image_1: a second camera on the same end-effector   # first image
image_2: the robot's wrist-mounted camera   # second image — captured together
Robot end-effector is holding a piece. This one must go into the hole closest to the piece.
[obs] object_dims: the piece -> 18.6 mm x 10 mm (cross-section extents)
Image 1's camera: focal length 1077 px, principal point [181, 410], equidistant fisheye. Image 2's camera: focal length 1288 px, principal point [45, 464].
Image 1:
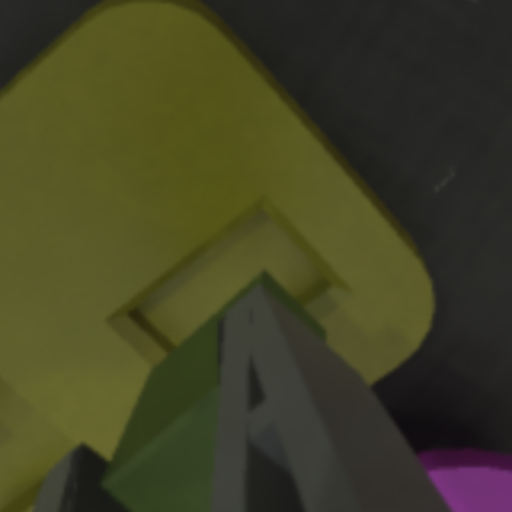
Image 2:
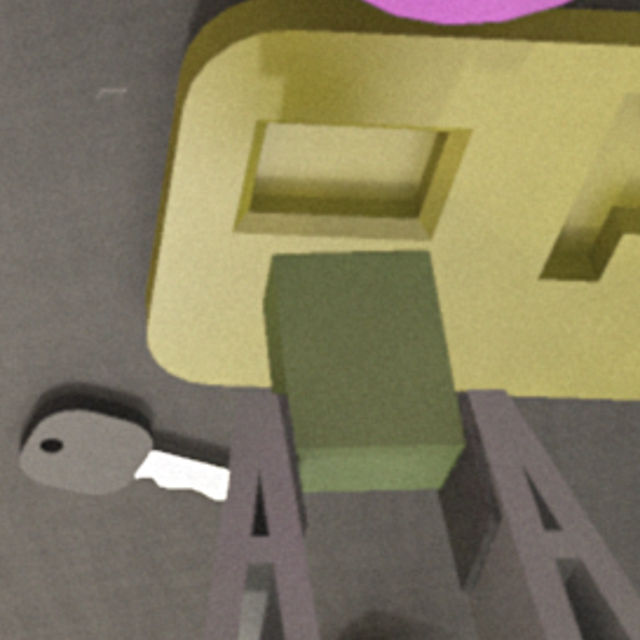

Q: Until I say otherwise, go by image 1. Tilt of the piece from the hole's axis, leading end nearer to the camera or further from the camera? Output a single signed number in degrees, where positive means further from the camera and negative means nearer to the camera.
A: 8

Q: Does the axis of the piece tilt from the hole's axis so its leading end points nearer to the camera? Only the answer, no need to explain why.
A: no

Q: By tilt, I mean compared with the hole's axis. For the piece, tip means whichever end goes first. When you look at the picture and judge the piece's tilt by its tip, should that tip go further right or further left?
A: The tip should go further left.

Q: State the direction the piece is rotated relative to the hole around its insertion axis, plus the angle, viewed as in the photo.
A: counterclockwise, 5°

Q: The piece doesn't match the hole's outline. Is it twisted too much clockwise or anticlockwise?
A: anticlockwise

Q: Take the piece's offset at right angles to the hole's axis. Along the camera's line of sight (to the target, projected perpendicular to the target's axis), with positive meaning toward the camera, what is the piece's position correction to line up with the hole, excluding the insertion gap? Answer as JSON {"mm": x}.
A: {"mm": -3}

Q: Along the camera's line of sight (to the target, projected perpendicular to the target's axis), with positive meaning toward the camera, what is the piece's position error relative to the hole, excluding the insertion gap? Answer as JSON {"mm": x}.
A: {"mm": 3}
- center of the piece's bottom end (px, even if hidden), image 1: [237, 348]
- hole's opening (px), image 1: [229, 307]
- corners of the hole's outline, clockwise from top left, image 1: [125, 321], [263, 215], [334, 293], [198, 391]
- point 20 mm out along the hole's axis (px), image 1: [232, 395]
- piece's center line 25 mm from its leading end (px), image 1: [207, 454]
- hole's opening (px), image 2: [348, 183]
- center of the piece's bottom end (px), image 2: [342, 272]
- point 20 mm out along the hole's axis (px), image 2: [372, 291]
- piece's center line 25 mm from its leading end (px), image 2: [368, 453]
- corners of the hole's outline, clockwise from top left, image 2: [269, 133], [453, 141], [420, 229], [249, 222]
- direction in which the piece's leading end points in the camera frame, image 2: [-0.01, -0.89, 0.46]
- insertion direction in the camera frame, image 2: [0.00, -0.78, 0.63]
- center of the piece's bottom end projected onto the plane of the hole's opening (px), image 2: [326, 193]
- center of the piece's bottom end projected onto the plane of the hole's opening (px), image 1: [234, 286]

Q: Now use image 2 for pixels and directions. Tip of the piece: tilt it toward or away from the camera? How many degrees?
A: Away, 11°
